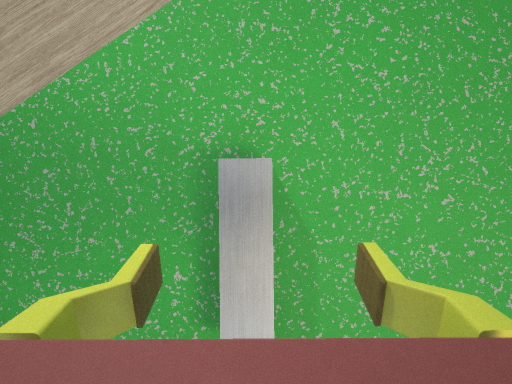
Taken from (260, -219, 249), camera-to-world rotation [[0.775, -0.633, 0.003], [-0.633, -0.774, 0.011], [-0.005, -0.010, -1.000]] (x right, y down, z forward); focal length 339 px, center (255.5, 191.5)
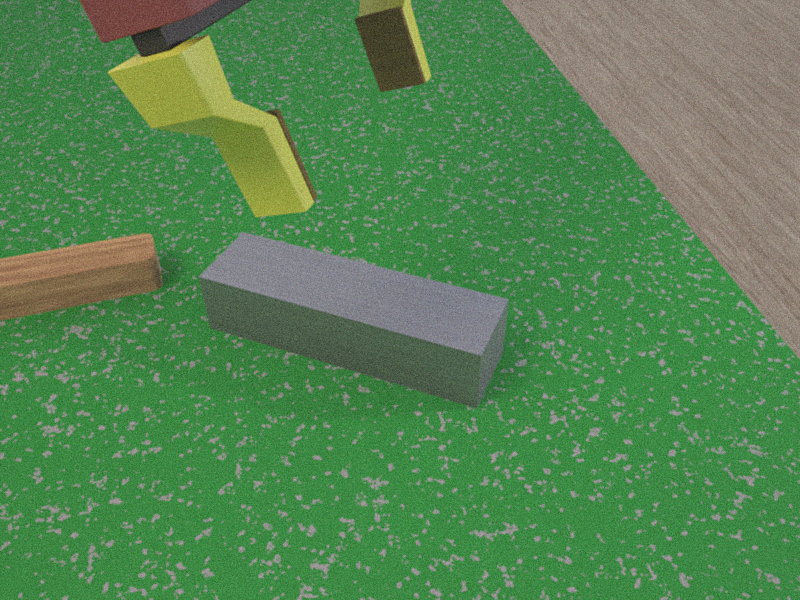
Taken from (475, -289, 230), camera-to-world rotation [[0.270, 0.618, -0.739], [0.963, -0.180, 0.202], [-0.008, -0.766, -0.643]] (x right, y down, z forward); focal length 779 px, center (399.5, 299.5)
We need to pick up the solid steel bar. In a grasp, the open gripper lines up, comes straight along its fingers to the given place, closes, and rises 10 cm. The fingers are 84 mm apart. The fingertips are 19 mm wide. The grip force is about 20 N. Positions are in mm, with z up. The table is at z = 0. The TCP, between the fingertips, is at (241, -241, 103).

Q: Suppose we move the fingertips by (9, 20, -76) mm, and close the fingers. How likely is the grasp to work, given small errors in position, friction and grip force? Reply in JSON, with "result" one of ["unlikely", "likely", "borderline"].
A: {"result": "borderline"}

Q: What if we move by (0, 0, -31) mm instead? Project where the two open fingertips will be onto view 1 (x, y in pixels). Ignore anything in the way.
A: (177, 251) and (338, 250)

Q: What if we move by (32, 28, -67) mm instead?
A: (202, 175) and (335, 174)

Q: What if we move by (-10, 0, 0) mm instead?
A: (142, 278) and (337, 277)

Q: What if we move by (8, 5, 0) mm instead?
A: (167, 241) and (362, 240)

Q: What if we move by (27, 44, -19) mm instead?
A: (157, 150) and (329, 148)

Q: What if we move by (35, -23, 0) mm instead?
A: (256, 252) and (452, 251)

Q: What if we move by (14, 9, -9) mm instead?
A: (177, 225) and (361, 223)
